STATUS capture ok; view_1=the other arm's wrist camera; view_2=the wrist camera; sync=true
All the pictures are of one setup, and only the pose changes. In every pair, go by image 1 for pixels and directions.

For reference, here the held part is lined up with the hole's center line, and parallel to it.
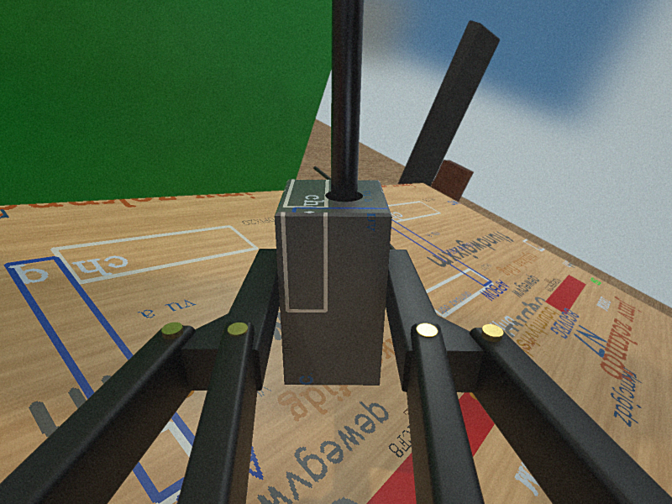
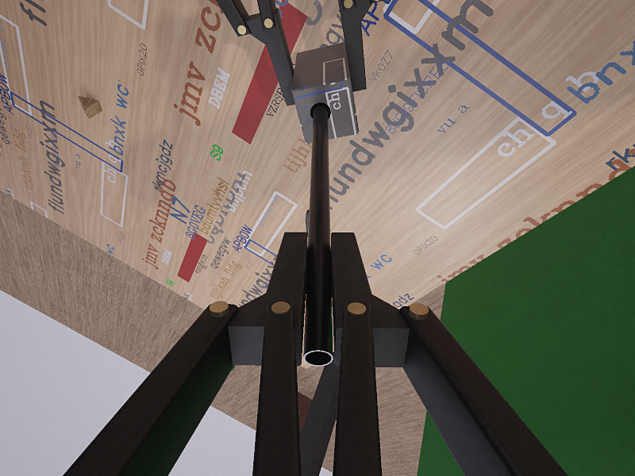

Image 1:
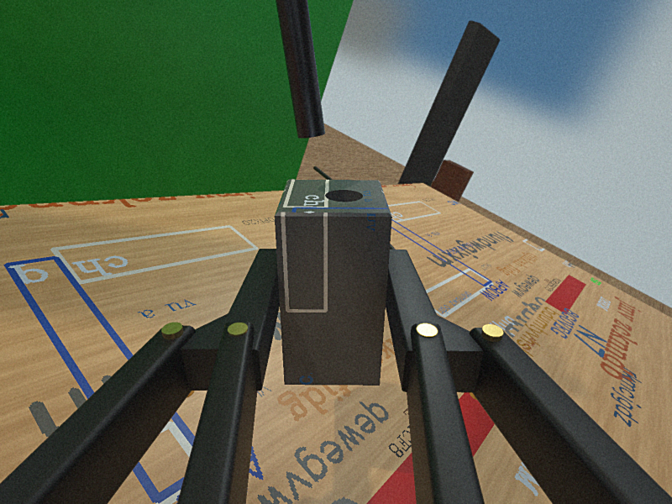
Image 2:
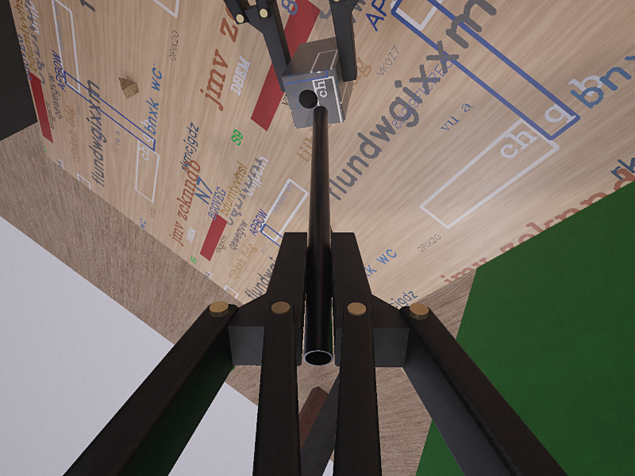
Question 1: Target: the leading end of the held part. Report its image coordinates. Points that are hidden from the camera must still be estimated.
[311, 135]
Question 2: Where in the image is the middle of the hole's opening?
[344, 195]
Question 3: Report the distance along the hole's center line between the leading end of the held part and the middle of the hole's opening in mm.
18 mm

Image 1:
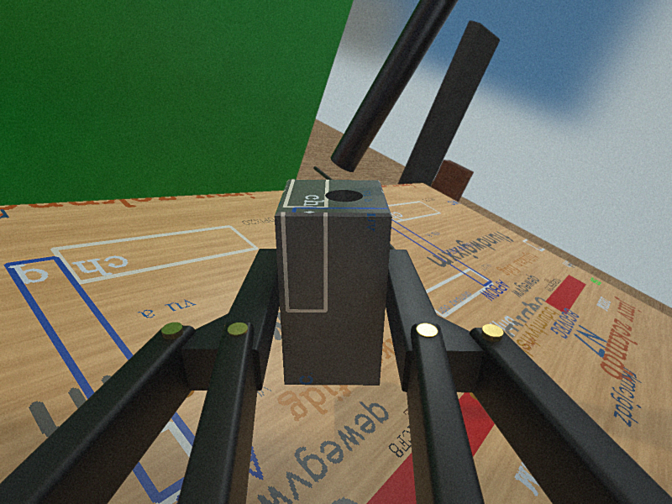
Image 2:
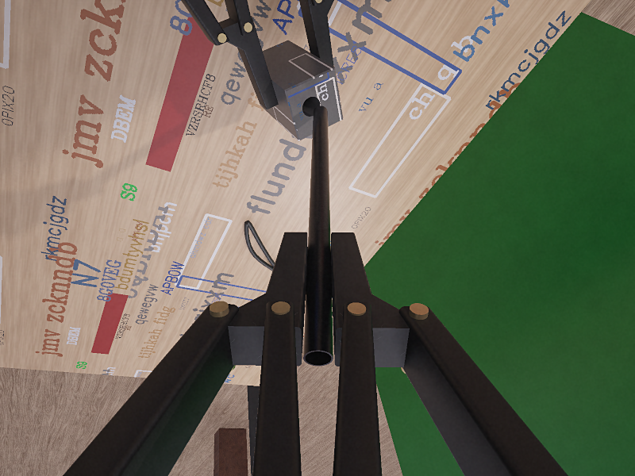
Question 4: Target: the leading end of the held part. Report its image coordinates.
[342, 164]
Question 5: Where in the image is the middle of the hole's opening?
[344, 195]
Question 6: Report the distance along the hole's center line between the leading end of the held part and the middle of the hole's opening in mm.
10 mm

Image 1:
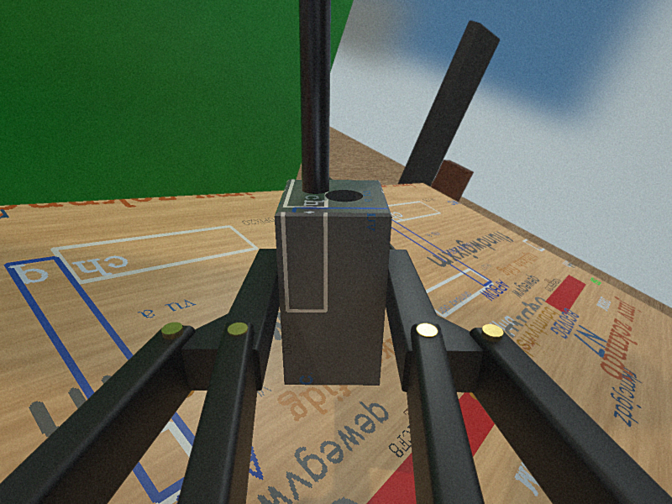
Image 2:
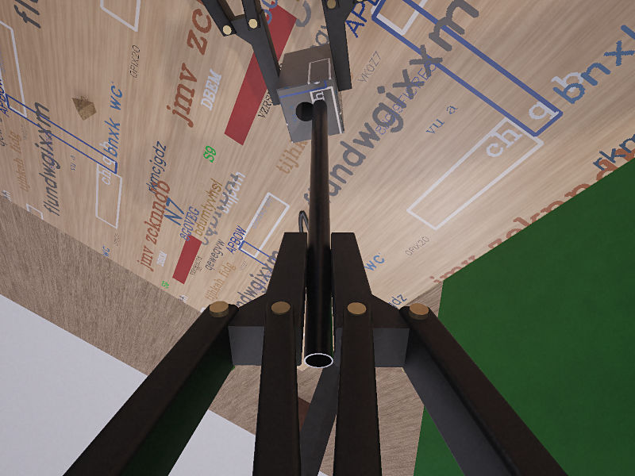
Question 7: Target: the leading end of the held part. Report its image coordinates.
[315, 190]
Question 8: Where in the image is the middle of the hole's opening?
[344, 195]
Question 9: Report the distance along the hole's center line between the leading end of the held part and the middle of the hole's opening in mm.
2 mm

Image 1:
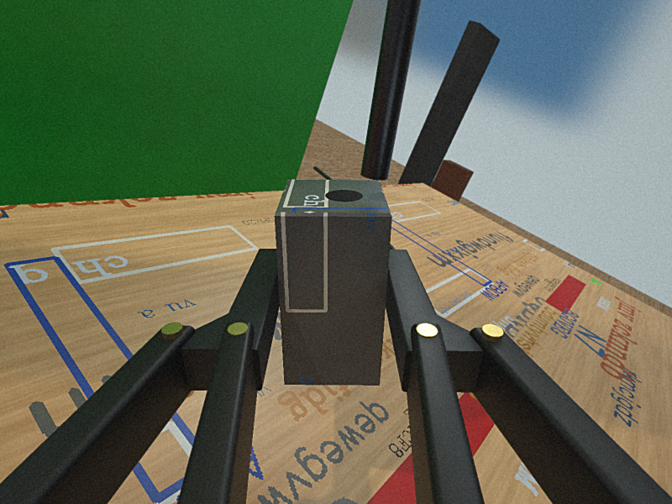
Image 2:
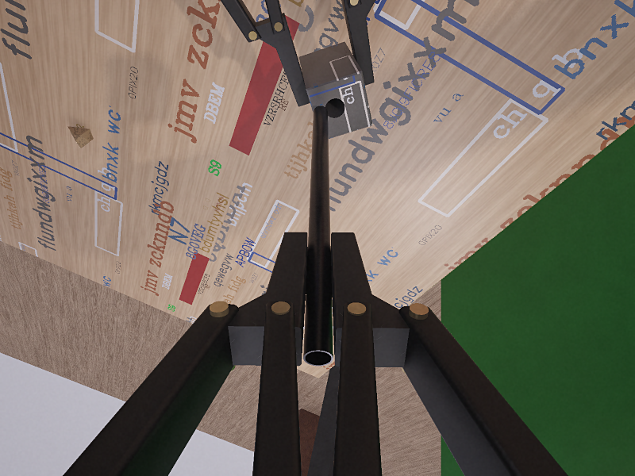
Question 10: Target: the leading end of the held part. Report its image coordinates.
[374, 176]
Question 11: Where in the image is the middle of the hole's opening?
[344, 195]
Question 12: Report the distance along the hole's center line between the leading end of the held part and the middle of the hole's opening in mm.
7 mm

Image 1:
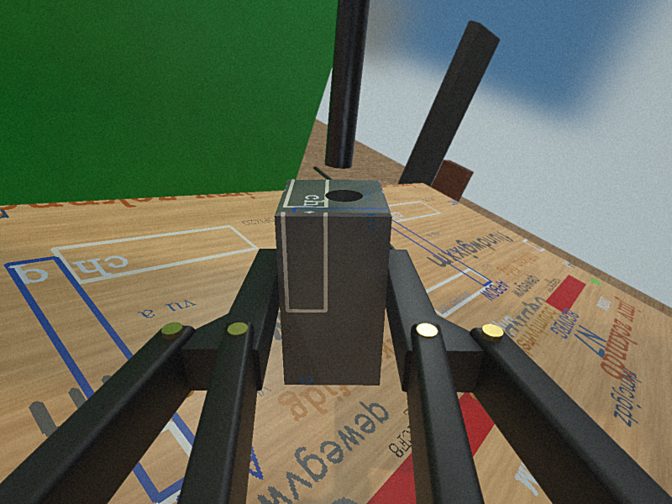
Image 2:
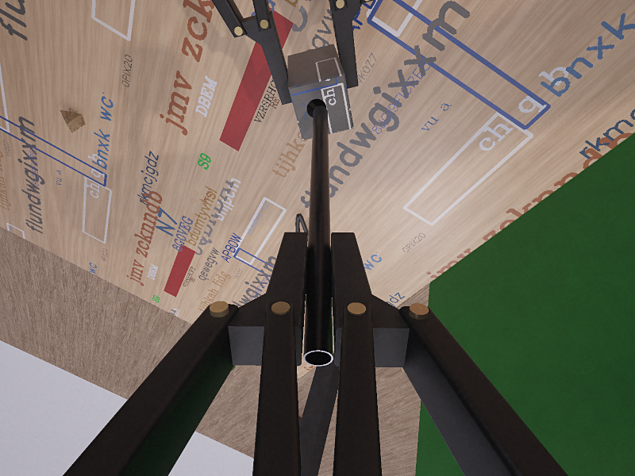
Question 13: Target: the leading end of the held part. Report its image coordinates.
[338, 165]
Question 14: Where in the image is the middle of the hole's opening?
[344, 195]
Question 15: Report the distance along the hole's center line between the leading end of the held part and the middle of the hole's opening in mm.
10 mm
